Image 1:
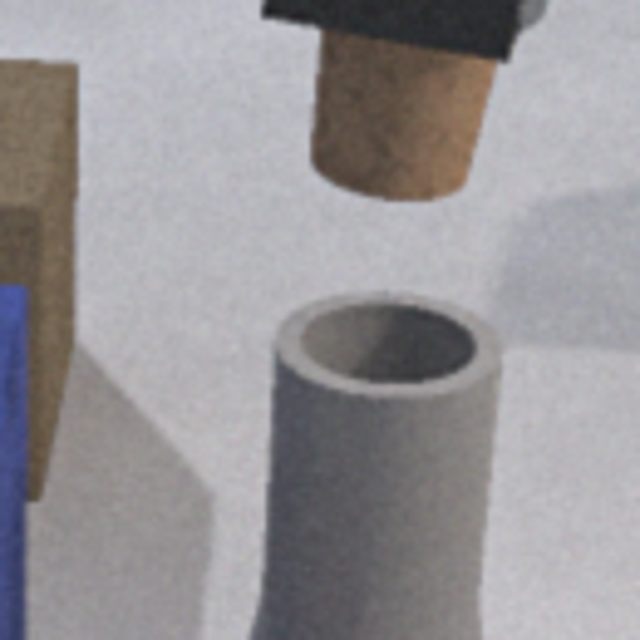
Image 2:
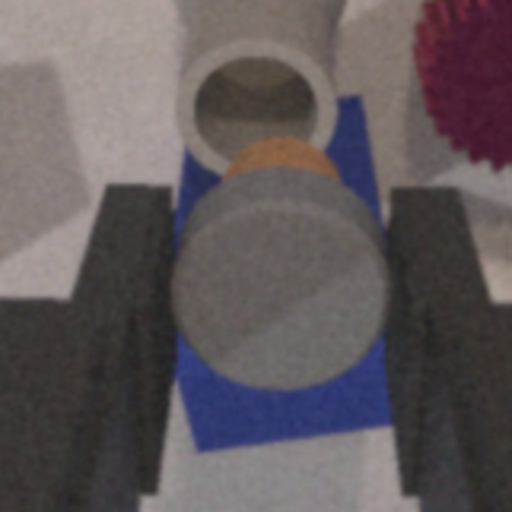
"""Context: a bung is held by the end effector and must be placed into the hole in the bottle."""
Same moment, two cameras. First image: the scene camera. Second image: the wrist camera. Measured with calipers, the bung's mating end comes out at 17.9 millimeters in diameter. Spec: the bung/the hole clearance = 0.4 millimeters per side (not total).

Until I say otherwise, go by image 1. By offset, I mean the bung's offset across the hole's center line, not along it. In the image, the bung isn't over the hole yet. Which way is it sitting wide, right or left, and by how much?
Left, 1 mm

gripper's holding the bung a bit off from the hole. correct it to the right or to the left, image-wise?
to the right

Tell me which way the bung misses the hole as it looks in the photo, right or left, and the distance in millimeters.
Left, 1 millimeter

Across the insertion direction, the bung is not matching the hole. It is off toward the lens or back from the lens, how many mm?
Toward the lens, 4 mm.

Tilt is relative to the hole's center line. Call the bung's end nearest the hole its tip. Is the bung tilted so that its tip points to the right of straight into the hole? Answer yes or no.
no

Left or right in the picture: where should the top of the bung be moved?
Left
